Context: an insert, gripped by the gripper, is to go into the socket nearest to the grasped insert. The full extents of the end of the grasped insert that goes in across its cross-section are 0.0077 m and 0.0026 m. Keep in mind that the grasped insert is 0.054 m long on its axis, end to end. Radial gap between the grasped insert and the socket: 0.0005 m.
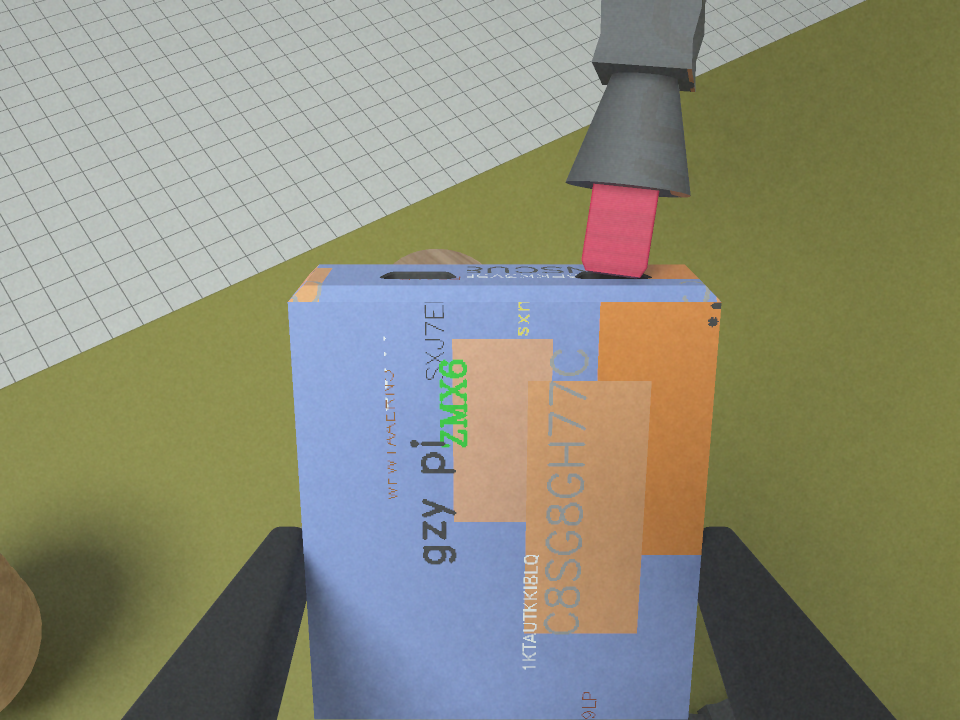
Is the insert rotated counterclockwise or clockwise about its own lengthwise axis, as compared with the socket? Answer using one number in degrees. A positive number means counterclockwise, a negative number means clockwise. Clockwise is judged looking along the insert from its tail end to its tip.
-16.7
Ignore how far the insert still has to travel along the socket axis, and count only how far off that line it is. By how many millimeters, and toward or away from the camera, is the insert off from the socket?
2.7 mm toward the camera.
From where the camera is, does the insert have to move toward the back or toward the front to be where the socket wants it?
back
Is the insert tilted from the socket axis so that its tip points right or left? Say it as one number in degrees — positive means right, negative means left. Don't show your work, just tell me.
-6.4
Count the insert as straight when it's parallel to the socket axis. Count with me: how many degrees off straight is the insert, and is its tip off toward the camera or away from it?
17.4 degrees, toward the camera.
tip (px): (613, 274)
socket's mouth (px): (612, 275)
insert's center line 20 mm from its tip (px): (640, 103)
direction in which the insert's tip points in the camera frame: [-0.15, 0.99, 0.02]
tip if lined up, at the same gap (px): (612, 269)
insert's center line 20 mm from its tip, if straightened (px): (621, 96)
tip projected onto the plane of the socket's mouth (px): (613, 280)
